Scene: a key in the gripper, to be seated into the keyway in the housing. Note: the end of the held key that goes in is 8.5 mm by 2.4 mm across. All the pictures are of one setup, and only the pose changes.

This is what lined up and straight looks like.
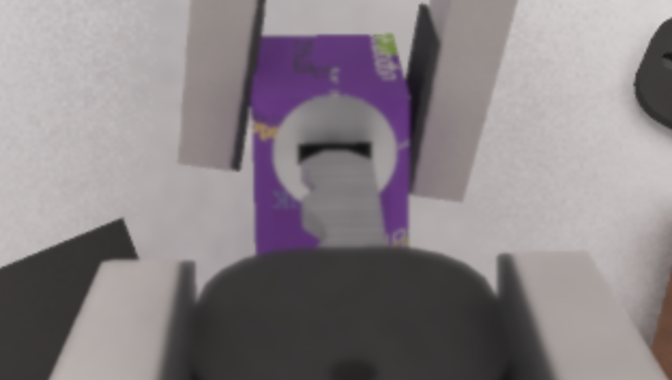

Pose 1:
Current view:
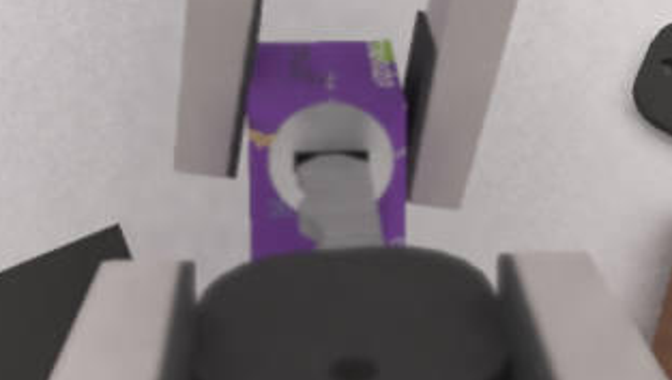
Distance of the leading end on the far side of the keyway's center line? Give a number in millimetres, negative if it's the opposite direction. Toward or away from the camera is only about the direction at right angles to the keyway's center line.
0.0

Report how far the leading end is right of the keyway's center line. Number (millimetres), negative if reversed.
0.0

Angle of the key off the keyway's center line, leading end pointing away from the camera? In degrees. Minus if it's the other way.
0.7

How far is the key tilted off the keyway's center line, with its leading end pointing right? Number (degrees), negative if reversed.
-0.8

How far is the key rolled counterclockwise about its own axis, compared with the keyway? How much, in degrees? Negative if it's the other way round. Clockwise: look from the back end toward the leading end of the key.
2.4

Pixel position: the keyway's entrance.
x=331, y=161

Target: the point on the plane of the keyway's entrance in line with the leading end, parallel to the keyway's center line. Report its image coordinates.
x=330, y=161

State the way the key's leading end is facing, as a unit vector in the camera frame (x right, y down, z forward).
[-0.04, -0.18, 0.98]

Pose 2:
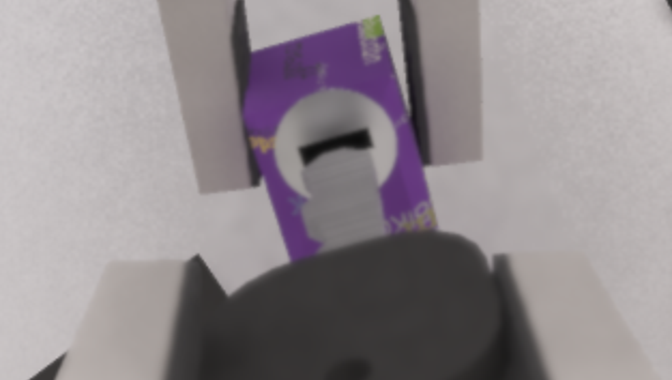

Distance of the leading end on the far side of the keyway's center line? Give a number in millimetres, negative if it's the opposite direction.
0.1

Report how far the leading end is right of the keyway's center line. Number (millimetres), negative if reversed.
-0.1

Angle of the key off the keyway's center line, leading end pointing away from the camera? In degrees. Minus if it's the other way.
0.0

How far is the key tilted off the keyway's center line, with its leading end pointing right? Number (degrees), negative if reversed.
0.0

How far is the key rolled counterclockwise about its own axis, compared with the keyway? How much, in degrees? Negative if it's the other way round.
0.0

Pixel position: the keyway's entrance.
x=335, y=147

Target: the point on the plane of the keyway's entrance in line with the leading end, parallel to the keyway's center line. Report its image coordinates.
x=335, y=147

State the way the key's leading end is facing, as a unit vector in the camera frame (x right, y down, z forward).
[-0.02, -0.20, 0.98]

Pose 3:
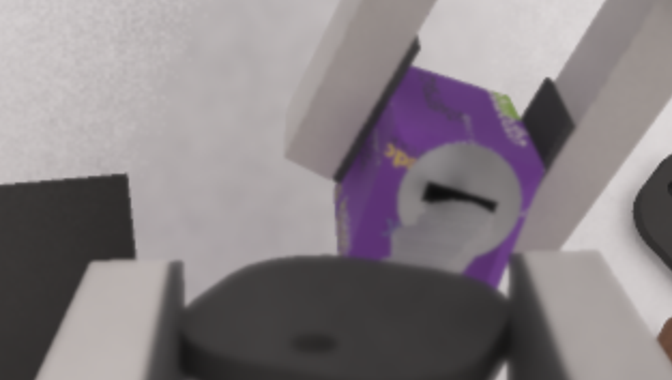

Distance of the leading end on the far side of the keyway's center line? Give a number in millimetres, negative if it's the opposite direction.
0.0

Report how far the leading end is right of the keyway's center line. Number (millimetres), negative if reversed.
0.0

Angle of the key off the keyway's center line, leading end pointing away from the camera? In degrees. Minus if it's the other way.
15.9

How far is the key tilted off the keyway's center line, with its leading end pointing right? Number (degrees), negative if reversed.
19.2

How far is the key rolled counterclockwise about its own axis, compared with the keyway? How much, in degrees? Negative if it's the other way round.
19.3

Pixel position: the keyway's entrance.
x=459, y=201

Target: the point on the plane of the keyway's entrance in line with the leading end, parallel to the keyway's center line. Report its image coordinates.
x=459, y=201

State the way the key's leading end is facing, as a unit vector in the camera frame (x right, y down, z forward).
[0.37, -0.03, 0.93]

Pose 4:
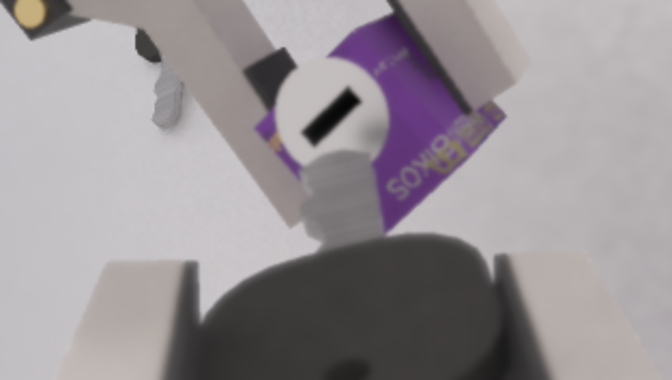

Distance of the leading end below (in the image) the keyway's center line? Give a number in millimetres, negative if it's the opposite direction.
3.5

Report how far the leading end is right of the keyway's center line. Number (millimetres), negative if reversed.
2.8

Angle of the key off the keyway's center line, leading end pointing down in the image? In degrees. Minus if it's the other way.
-9.4

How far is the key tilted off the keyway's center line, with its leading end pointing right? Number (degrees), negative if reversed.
-19.7

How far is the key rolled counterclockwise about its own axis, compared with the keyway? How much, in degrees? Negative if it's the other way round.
-32.2

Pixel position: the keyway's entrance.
x=331, y=117

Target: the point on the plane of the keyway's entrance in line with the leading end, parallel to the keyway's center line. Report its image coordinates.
x=353, y=147

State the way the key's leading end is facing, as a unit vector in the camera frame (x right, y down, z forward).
[-0.02, -0.20, 0.98]

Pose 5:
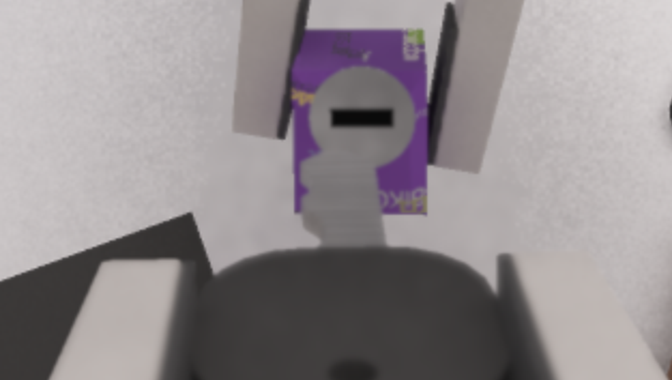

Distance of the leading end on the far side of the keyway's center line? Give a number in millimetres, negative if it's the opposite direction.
-2.7

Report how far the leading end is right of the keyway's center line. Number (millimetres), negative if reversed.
-2.7

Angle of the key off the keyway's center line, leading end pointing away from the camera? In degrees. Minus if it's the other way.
-3.2

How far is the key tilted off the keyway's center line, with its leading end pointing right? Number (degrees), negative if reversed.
-5.0

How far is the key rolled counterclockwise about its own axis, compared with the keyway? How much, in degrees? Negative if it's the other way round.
0.0

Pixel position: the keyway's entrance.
x=362, y=117

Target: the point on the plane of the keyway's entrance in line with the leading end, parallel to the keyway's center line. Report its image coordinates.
x=345, y=96

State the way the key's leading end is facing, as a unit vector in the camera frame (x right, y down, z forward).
[-0.02, -0.20, 0.98]
